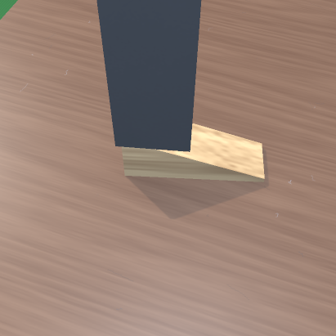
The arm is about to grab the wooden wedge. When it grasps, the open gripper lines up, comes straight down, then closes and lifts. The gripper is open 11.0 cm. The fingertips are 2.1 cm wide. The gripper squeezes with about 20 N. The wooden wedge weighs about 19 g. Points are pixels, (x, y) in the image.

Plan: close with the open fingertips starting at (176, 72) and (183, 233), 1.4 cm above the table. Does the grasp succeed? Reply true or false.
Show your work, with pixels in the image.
Way in: clear.
The fingers overlap it by 1.0 cm from their tips.
Width at the pads: 2.5 cm
Once gripped, the pads press on it head-on.
Weight: about 19 g
Center of mass: (176, 148), 0.1 cm horizontally from the middle of where it's gripped
The pads can hold that.
Answer: true
